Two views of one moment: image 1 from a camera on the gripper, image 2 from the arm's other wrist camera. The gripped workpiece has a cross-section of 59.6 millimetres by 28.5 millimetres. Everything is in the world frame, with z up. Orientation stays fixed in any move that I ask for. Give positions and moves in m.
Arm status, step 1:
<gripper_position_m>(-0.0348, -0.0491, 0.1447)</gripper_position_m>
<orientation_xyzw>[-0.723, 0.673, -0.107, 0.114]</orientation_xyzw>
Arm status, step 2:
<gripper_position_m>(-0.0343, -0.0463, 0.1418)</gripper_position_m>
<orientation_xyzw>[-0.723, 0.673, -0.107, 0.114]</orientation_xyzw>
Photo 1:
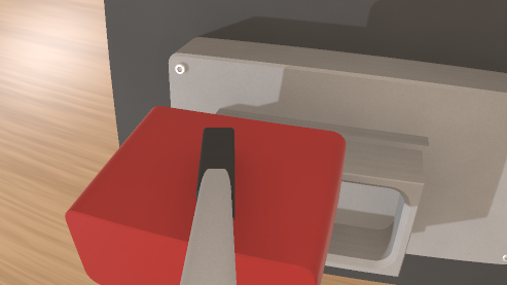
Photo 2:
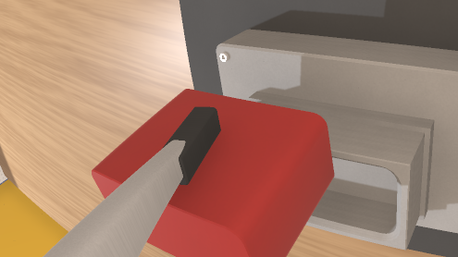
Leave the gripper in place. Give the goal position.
(-0.0343, -0.0463, 0.1418)

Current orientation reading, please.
[-0.723, 0.673, -0.107, 0.114]

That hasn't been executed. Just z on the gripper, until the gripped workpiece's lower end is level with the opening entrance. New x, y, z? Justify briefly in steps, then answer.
Now at (-0.0343, -0.0463, 0.1418)
Move by (0.0000, 0.0000, -0.0030)
x: -0.0343 + 0.0000 = -0.0343
y: -0.0463 + 0.0000 = -0.0463
z: 0.1418 - 0.0030 = 0.1388
=> (-0.0343, -0.0463, 0.1388)

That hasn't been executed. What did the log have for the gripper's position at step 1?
(-0.0348, -0.0491, 0.1447)
